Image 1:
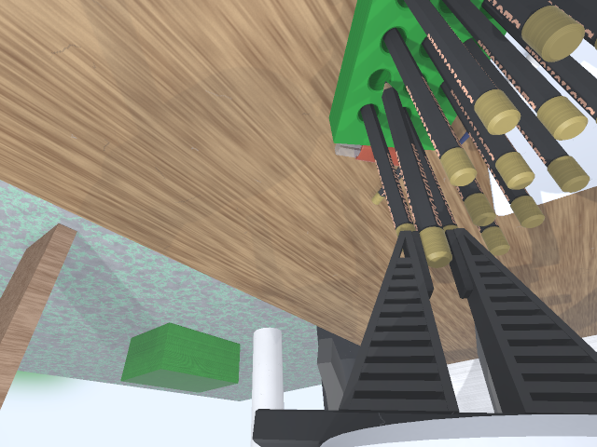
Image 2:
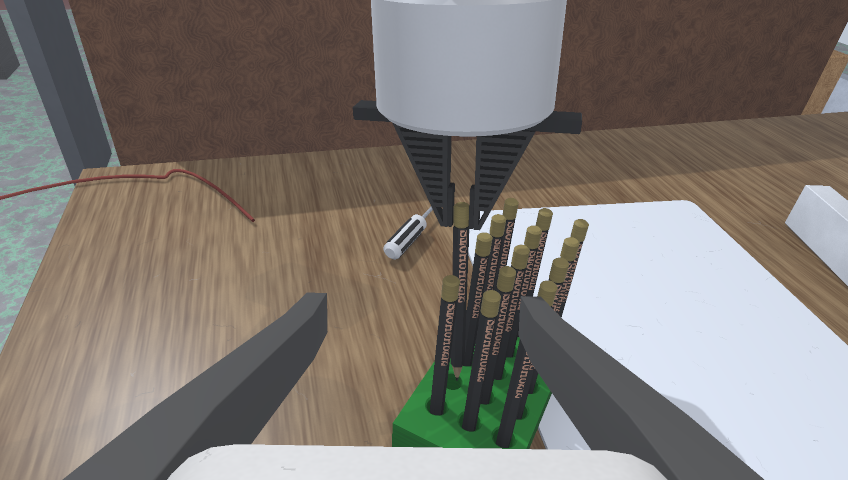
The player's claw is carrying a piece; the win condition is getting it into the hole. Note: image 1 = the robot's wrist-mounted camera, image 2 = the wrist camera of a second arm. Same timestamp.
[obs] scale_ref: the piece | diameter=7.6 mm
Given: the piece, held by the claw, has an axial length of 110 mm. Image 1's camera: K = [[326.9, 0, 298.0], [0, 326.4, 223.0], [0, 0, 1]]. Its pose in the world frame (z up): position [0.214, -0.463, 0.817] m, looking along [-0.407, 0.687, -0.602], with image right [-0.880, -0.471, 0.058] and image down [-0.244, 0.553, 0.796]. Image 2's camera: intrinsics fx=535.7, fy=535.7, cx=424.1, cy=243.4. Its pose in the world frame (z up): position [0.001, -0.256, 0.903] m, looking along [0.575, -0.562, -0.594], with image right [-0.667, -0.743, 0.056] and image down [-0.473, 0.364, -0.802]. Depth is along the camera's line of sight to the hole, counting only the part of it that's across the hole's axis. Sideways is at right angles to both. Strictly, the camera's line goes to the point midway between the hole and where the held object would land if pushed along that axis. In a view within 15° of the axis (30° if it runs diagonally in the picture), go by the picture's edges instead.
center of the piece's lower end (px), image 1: [385, 81]
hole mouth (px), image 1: [380, 81]
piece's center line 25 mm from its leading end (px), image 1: [393, 107]
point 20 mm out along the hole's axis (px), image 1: [389, 103]
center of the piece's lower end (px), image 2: [456, 380]
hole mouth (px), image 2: [452, 380]
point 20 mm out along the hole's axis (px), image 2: [455, 356]
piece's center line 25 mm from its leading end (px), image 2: [457, 346]
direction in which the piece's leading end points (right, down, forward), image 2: [0.01, 0.86, 0.51]
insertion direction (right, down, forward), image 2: [-0.06, 0.80, 0.59]
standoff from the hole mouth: 1 mm
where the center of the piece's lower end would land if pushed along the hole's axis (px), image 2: [456, 381]
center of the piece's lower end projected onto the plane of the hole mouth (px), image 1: [385, 80]
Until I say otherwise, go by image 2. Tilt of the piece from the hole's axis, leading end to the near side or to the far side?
near side
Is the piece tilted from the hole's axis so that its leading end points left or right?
right
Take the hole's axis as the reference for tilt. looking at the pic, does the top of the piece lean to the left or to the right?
left
